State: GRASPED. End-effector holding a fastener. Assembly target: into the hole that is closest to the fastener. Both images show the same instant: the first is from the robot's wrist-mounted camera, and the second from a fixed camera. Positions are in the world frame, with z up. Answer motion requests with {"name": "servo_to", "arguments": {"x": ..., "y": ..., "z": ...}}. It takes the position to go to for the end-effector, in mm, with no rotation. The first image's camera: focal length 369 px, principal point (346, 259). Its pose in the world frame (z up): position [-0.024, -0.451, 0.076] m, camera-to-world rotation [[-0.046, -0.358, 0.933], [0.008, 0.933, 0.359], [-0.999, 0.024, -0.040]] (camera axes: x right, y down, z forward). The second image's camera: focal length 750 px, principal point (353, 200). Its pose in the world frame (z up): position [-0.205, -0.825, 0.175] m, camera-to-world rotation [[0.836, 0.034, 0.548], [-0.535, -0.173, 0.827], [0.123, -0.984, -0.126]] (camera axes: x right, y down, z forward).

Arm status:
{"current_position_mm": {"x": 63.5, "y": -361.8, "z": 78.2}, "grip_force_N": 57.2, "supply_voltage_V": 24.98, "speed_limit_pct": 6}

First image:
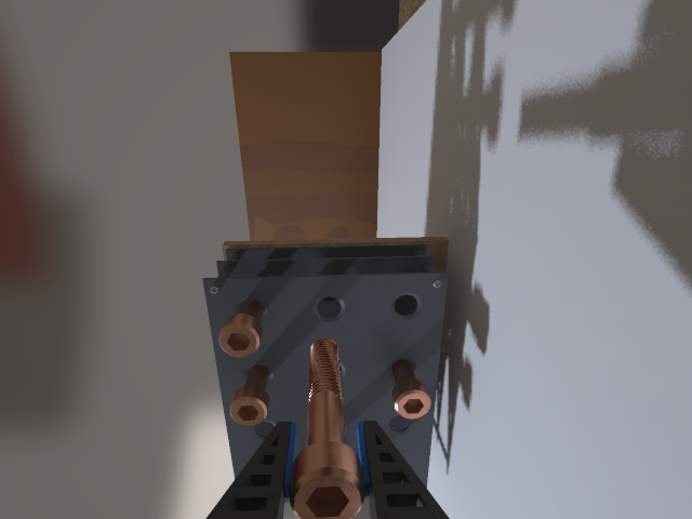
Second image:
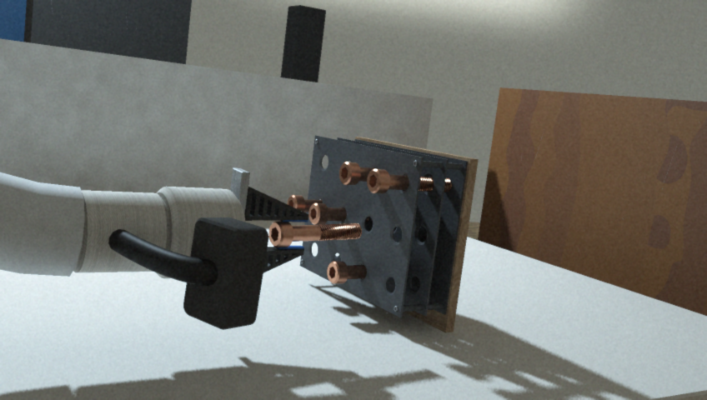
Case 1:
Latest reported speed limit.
6%
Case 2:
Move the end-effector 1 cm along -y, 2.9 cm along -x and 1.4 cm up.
{"name": "servo_to", "arguments": {"x": 34.5, "y": -371.8, "z": 92.2}}
